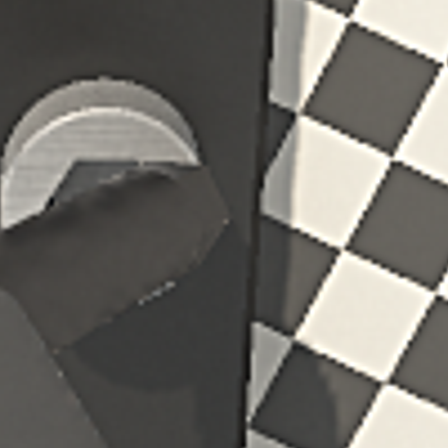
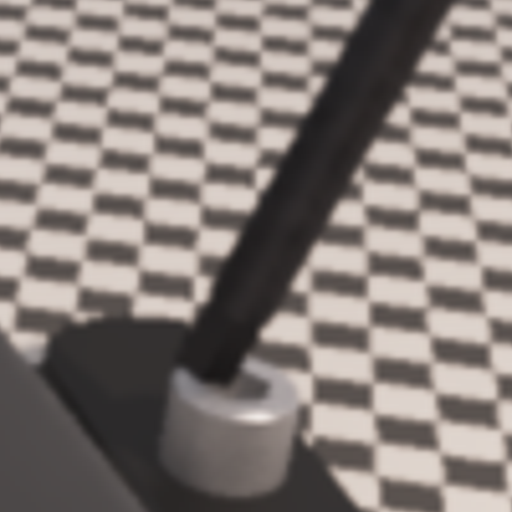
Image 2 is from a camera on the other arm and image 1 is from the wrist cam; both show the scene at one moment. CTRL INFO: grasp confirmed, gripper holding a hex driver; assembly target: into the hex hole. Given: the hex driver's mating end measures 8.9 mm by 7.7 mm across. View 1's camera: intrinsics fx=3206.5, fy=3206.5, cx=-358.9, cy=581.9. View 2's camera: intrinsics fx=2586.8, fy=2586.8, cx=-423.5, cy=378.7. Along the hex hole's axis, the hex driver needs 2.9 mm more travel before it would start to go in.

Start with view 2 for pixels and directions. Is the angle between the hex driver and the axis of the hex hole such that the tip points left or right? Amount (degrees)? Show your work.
Tip at (202, 370)
30 mm back along its center line: (315, 172)
If it were straight, that would be at (241, 156)
The difference has a component of 75.5 px right
At about 8.52 px/mm, that's 75.5 / 8.52 = 8.9 mm
Its rear end leans asin(8.9 / 30) = 17° that way, so its tip points left
So: 17 degrees left
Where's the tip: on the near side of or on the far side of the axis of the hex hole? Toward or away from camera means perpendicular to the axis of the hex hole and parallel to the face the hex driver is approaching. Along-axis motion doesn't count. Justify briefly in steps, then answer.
View 2: tip at (202, 370), hex hole at (236, 385)
View 1: tip at (175, 211), hex hole at (103, 210)
Let g be the gap along the axis, d the offset away from view 2's camera, and s the offset to the right in view 2
s ≈ -4.4 mm
In view 2 it looks 1.0 mm out along the axis: 0.88 g + 0.48 d = 1.0
In view 1 it looks 0.7 mm out along the axis: 0.23 g + 0.8 d - 0.56 s = 0.7
Solving: g = 2.8 mm, d = -3.0 mm
So: Near side
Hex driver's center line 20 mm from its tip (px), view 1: (105, 249)
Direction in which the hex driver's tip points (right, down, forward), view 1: [0.40, -0.24, 0.89]
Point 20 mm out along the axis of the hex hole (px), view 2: (262, 246)
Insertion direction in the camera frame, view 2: [-0.03, 0.86, 0.50]
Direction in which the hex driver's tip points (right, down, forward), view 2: [-0.33, 0.80, 0.50]
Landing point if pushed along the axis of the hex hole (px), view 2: (199, 390)
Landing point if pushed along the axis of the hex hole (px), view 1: (174, 203)
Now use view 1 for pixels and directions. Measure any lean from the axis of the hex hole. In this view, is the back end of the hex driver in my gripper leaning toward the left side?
Yes
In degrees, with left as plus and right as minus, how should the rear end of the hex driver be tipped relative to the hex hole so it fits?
-17°
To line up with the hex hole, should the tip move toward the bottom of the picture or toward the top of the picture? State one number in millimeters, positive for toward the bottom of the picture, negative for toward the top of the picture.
0.8
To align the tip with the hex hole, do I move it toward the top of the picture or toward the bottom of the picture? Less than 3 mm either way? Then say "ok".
ok
